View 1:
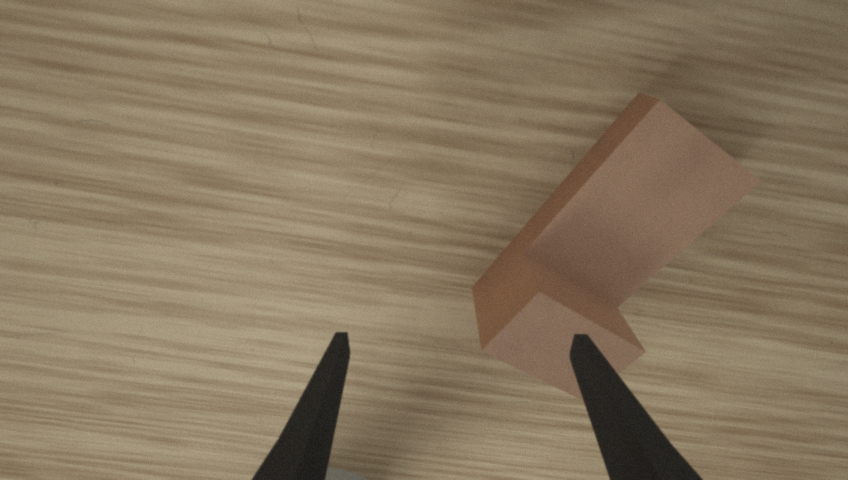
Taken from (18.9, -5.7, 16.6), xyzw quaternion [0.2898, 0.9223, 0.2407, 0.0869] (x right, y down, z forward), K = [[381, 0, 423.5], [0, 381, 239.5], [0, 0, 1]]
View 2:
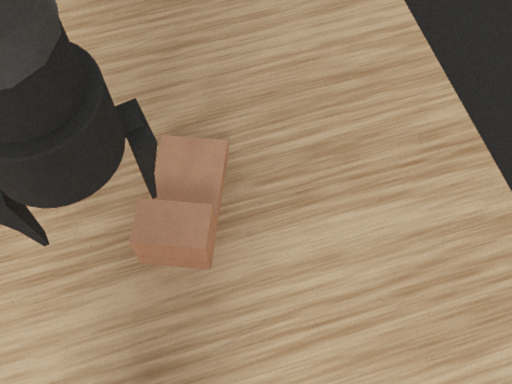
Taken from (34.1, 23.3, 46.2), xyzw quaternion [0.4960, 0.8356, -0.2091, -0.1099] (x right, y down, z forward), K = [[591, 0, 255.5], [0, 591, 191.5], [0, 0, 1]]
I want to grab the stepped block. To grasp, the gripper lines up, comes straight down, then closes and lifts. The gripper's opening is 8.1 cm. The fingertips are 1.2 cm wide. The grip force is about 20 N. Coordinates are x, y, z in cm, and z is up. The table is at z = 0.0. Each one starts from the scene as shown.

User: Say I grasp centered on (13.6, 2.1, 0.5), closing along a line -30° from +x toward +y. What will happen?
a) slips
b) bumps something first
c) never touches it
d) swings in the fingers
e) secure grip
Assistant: a

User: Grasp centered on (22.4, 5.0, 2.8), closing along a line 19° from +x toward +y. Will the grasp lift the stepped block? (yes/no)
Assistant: yes
